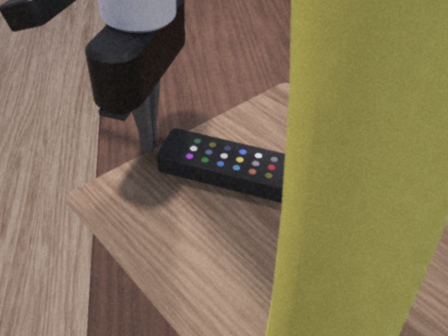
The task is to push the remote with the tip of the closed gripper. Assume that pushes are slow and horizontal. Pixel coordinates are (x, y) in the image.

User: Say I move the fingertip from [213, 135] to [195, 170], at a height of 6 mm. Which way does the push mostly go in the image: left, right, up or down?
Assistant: down

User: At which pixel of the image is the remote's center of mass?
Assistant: [250, 169]

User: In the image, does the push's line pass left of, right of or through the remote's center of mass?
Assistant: Left of it

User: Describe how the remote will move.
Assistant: It slides, and turns counterclockwise by about 25° (seen from above).
